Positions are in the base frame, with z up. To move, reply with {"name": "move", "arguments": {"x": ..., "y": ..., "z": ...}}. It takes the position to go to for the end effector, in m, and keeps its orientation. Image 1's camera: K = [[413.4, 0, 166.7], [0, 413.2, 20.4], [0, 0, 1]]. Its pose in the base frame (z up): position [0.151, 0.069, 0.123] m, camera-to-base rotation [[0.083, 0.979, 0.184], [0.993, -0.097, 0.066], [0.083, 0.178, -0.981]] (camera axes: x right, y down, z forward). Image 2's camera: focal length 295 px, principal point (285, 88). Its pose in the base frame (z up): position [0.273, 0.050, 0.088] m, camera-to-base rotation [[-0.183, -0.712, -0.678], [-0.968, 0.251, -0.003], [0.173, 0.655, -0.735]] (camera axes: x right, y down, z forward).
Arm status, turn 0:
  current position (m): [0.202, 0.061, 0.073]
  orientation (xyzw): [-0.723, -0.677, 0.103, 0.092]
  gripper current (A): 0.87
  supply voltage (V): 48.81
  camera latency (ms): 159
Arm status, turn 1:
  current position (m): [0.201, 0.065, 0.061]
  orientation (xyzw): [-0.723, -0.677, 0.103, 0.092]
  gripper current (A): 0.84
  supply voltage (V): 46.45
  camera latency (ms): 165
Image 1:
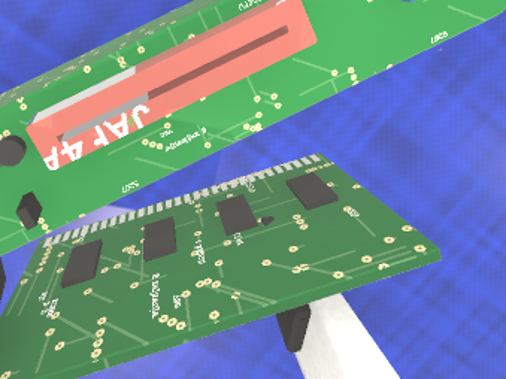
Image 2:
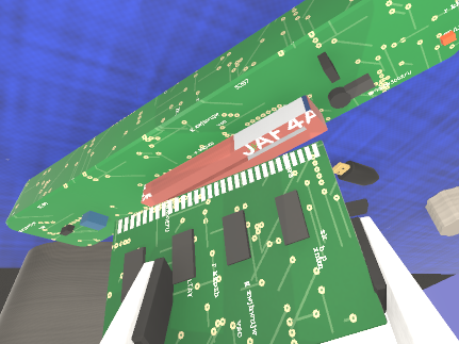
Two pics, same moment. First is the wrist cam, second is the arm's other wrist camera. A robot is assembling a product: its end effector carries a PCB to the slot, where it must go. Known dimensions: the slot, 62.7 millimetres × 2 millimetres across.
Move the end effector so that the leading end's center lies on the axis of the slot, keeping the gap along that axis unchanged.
{"name": "move", "arguments": {"x": 0.181, "y": 0.066, "z": 0.061}}
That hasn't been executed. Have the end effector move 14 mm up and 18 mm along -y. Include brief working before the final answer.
Now at [0.201, 0.065, 0.061]
Move by [0.000, -0.018, 0.014]
x: 0.201 + 0.000 = 0.201
y: 0.065 - 0.018 = 0.047
z: 0.061 + 0.014 = 0.075
Answer: {"name": "move", "arguments": {"x": 0.201, "y": 0.047, "z": 0.075}}
